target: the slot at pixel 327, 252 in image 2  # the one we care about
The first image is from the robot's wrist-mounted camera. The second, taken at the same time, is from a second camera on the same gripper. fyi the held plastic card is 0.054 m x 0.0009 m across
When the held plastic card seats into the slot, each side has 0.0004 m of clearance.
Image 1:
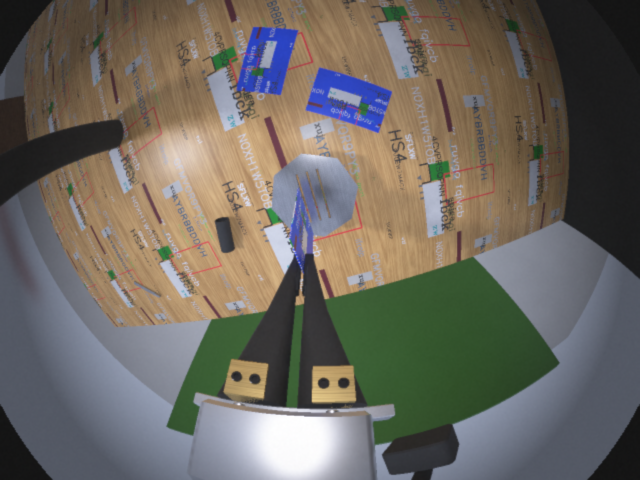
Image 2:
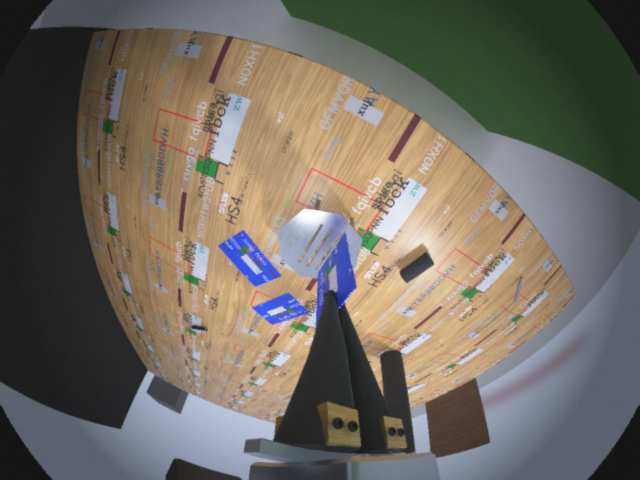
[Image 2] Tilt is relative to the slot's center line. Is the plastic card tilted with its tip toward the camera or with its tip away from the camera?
It's tilted 7° with its tip away from the camera.
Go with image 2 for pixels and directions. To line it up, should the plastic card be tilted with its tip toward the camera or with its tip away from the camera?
Tilt it 7° with its tip toward the camera.
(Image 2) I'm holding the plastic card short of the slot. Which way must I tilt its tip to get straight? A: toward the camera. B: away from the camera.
A
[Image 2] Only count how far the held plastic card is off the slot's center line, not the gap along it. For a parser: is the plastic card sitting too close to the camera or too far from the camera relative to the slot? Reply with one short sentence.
It is too close to the camera.
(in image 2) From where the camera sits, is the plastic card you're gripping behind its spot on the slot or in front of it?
In front
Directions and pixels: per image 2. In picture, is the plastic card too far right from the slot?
Yes
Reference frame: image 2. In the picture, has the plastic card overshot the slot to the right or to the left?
It has overshot to the right.
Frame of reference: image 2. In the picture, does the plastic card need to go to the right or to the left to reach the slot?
It needs to go to the left.
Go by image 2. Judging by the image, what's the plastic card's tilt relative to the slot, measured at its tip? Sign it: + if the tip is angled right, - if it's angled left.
-4°
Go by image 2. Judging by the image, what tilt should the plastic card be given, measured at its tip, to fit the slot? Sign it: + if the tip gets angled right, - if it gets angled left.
4°
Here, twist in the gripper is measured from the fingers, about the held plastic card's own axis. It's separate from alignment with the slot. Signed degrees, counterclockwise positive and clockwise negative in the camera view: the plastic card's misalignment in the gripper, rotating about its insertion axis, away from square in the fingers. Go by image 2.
15°
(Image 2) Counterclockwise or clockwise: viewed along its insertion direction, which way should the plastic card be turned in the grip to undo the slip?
It should be turned clockwise in the grip.
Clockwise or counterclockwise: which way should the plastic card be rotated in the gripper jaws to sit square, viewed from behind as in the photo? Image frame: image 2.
Clockwise
